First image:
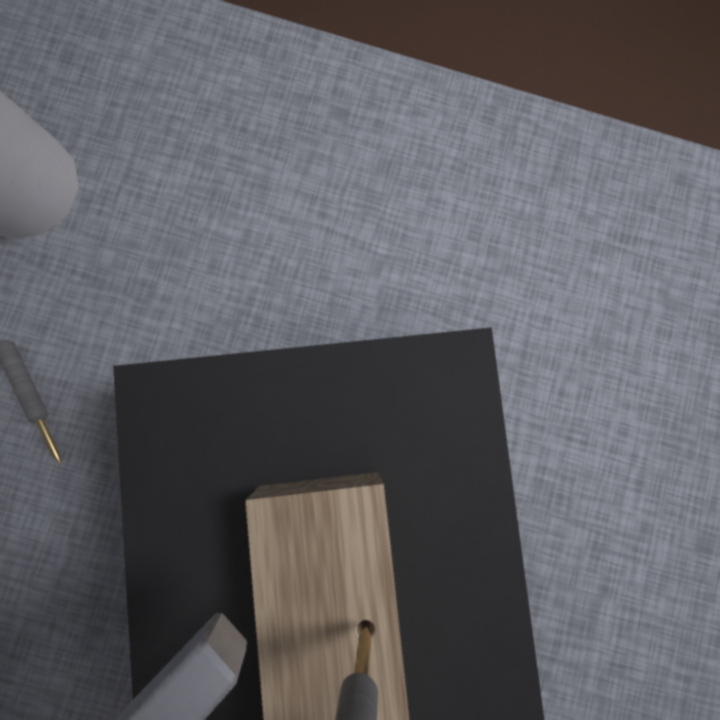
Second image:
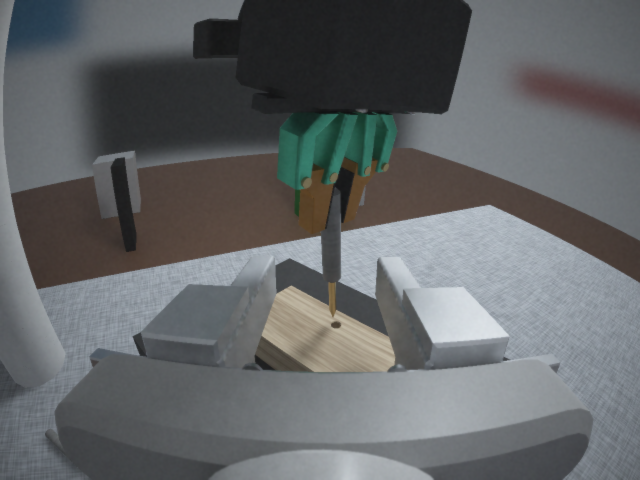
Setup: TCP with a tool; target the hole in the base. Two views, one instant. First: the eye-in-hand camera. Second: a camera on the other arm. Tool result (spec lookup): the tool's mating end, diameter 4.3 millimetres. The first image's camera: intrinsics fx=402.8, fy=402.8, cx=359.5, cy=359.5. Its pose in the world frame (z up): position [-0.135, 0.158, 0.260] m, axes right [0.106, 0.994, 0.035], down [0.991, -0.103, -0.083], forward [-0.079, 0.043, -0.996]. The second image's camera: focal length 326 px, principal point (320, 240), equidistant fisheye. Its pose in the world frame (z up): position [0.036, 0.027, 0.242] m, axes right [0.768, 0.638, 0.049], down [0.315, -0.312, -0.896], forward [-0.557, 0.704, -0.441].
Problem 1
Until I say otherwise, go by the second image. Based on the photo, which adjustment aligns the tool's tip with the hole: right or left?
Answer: Right
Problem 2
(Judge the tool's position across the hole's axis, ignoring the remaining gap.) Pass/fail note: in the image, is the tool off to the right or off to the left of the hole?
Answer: Off to the left
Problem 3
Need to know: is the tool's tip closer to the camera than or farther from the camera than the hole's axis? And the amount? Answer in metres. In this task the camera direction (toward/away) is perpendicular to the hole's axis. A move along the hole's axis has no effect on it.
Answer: 0.002 m farther
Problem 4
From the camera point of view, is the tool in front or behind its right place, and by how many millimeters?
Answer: Behind, 2 mm
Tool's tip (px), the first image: (366, 627)
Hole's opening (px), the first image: (365, 629)
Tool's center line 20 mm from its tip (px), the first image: (362, 665)
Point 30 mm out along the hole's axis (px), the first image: (370, 691)
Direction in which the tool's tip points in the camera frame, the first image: [0.08, 0.09, 0.99]
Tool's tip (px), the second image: (332, 317)
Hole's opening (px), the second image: (335, 324)
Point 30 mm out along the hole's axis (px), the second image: (339, 285)
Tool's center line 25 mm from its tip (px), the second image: (332, 285)
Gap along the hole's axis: 0.004 m
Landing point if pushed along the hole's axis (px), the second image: (332, 322)
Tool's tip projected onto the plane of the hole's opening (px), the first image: (365, 620)
